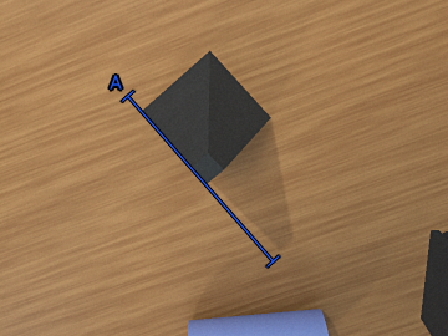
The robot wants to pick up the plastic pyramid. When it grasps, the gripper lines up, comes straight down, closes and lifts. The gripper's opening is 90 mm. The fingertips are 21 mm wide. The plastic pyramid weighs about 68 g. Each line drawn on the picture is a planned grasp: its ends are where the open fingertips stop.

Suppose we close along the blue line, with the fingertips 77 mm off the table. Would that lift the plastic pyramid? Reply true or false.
false
